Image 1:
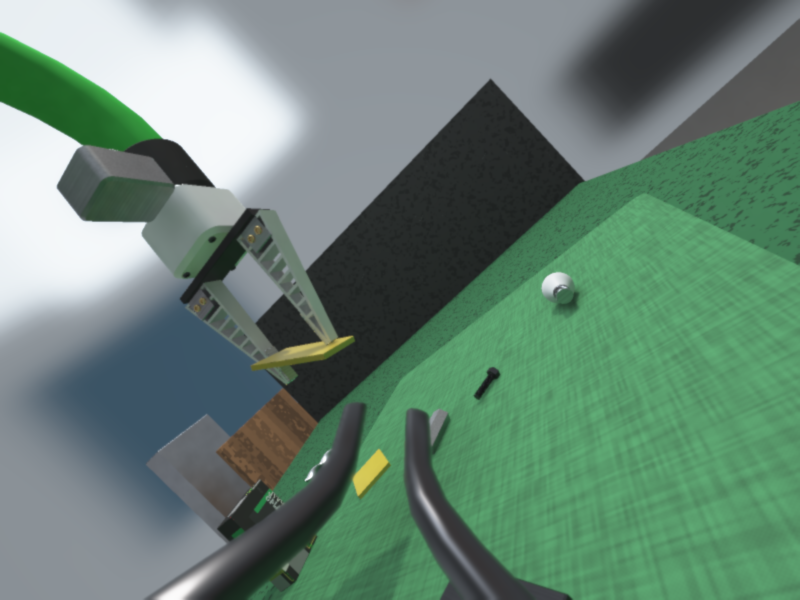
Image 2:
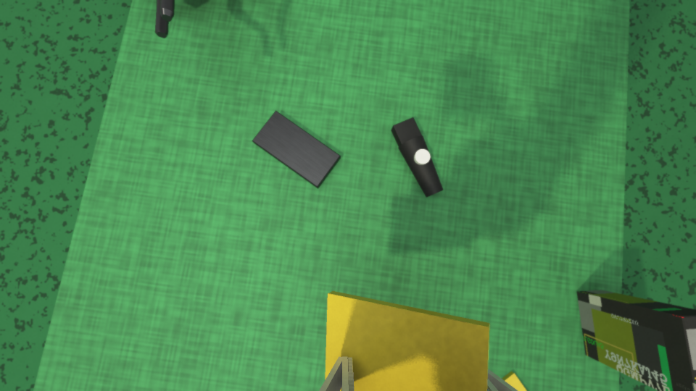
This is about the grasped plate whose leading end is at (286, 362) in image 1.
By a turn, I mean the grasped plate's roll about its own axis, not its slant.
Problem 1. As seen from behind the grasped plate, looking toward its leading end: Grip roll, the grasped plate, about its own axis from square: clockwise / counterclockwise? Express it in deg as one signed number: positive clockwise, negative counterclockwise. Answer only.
-29
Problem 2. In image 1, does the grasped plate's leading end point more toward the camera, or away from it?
Toward
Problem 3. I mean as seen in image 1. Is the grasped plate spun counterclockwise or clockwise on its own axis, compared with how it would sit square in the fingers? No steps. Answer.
Clockwise
